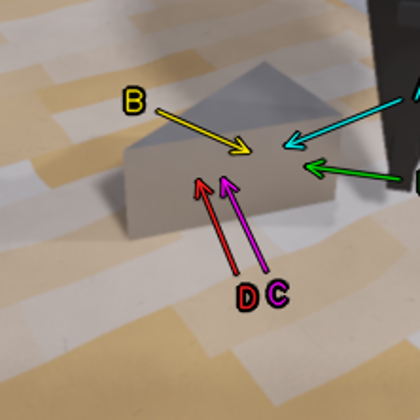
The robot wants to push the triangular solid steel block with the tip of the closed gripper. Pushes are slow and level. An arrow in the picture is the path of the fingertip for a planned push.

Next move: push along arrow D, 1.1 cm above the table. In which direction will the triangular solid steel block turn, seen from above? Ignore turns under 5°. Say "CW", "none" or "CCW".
CW
